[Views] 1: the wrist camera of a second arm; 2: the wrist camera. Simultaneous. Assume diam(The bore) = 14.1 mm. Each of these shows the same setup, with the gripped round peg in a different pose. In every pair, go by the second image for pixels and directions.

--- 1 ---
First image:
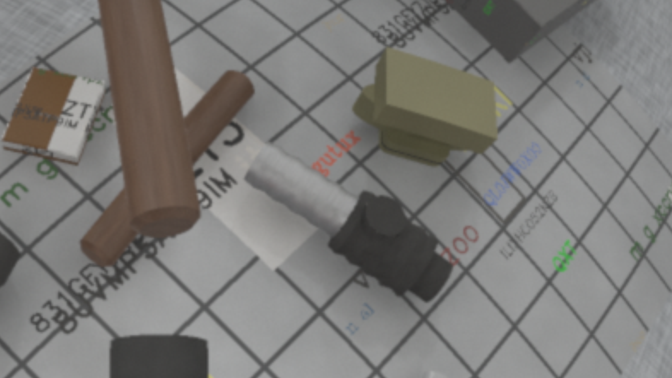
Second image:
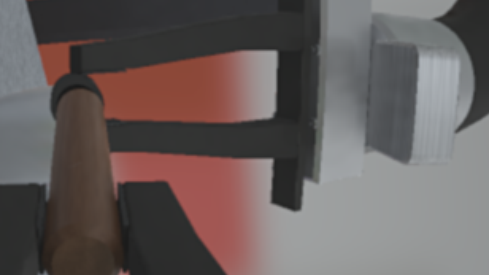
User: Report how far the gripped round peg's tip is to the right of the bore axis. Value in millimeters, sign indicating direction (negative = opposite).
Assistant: 0

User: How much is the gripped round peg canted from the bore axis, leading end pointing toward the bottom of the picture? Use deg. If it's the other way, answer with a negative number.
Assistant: -8

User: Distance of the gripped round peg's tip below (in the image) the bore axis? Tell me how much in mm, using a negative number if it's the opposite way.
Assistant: -2

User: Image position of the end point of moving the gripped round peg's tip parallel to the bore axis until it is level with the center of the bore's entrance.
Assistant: (77,100)

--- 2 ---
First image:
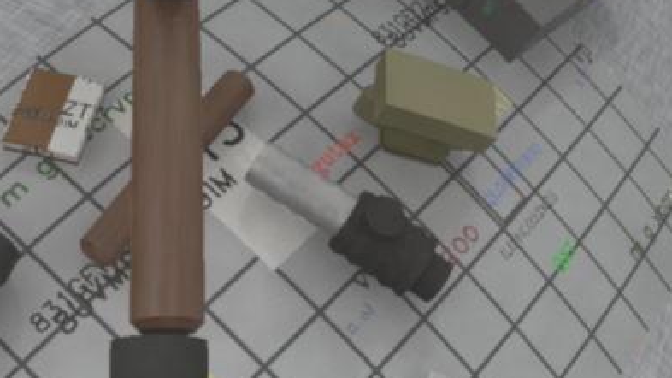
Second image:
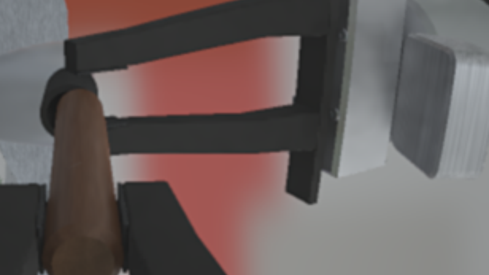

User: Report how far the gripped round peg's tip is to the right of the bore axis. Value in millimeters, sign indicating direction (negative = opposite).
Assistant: 3

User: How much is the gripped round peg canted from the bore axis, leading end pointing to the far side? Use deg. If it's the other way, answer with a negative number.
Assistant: 0

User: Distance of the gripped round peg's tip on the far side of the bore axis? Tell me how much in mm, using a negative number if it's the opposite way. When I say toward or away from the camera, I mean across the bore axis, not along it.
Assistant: -2

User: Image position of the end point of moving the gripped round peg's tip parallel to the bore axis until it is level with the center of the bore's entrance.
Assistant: (80,108)

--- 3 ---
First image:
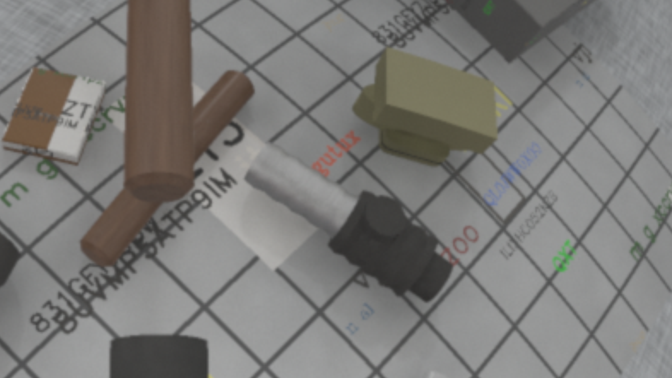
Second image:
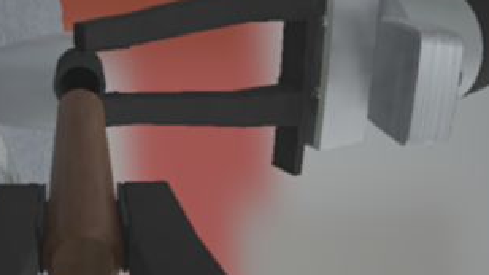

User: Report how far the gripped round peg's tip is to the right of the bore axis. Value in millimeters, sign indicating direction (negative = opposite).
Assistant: 0

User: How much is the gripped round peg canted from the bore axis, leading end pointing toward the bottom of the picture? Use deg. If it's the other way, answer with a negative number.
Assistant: 0

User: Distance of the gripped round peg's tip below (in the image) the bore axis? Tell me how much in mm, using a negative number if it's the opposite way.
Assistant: 0

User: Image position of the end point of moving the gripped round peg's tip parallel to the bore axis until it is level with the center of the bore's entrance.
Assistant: (79,85)
